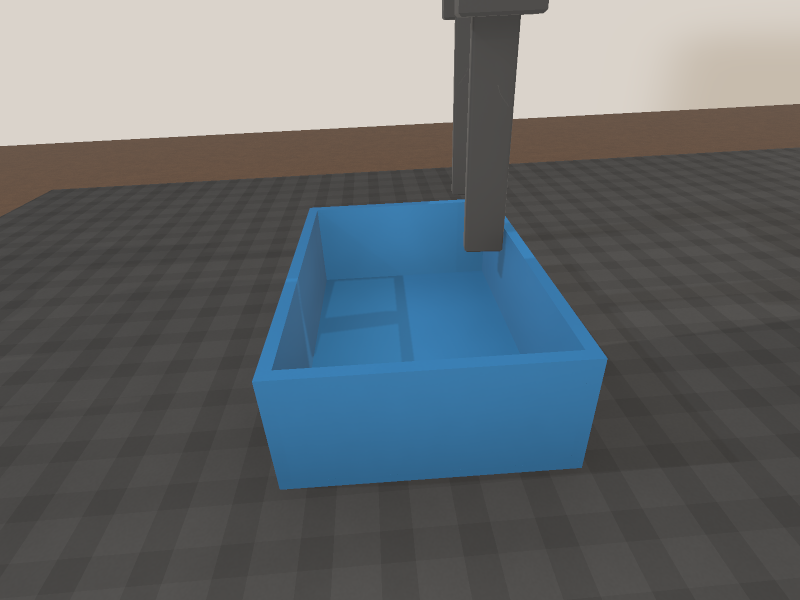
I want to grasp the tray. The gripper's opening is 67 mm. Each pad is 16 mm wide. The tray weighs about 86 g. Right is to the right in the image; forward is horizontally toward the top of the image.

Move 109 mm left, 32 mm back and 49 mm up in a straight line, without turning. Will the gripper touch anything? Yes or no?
No
